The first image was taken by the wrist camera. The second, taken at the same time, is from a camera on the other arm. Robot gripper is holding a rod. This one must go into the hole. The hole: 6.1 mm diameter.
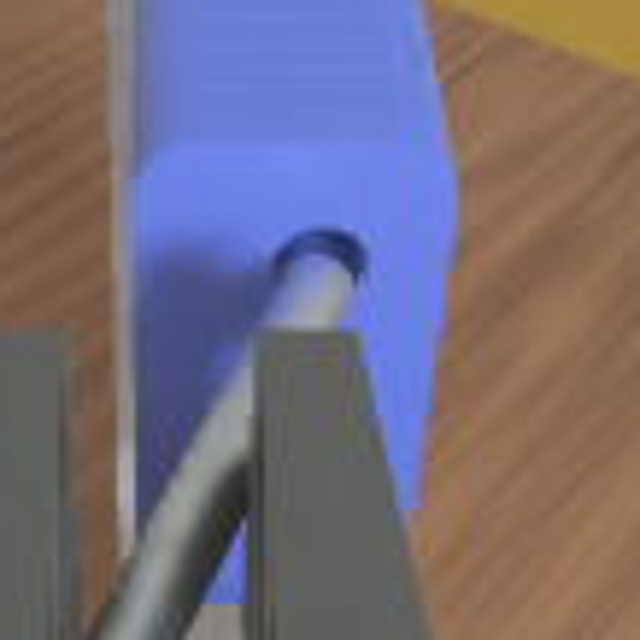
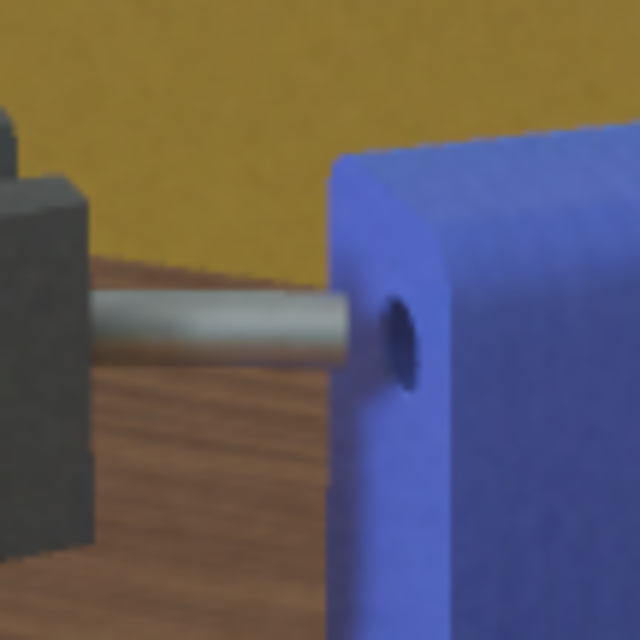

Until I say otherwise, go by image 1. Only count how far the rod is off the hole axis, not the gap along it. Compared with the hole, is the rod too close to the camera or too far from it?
Too close

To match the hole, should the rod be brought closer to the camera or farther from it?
Farther

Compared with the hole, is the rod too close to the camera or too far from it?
Too close

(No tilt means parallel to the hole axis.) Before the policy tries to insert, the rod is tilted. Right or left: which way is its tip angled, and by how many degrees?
Right, 21.4 degrees

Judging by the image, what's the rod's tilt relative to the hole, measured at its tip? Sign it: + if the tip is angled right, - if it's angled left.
21.4°
